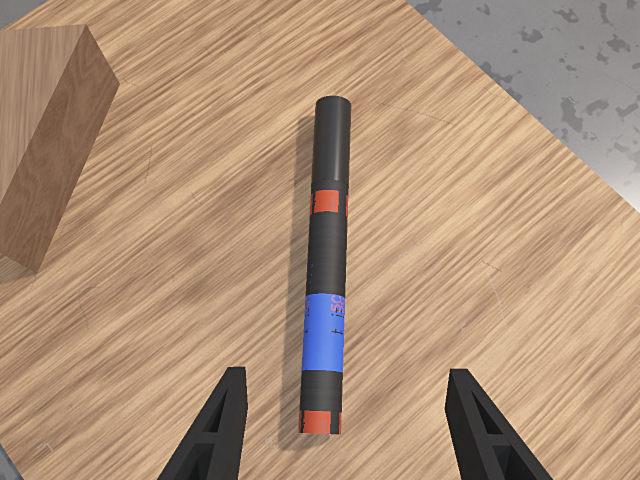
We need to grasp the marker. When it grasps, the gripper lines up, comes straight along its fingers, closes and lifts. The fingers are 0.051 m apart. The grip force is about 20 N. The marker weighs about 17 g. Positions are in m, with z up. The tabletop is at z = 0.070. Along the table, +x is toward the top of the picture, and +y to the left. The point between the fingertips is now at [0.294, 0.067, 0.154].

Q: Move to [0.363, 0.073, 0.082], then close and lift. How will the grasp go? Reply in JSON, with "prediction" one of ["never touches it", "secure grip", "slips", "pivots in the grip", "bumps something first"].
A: {"prediction": "secure grip"}

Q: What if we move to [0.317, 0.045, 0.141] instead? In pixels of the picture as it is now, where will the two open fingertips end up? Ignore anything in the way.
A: [331, 309] and [507, 310]

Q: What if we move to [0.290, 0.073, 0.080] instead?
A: [254, 413] and [391, 414]

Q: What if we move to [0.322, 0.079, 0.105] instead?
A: [232, 315] and [378, 317]

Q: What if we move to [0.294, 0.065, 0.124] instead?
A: [266, 394] and [434, 396]

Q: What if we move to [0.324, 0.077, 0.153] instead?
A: [218, 275] and [404, 277]

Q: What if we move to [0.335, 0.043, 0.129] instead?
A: [338, 262] and [497, 263]

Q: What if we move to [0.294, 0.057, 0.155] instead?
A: [287, 387] and [488, 388]
